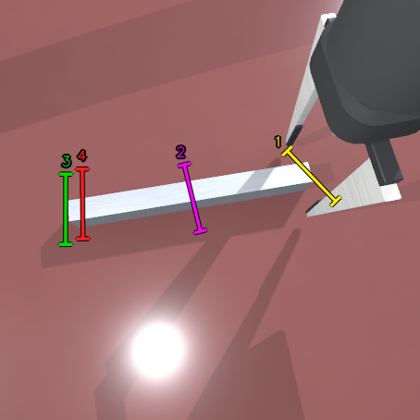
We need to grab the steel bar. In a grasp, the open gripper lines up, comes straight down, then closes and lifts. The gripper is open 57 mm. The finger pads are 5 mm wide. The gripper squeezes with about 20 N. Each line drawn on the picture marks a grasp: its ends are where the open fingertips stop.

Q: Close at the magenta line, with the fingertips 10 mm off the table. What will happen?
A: It's held firmly, and lifts cleanly.
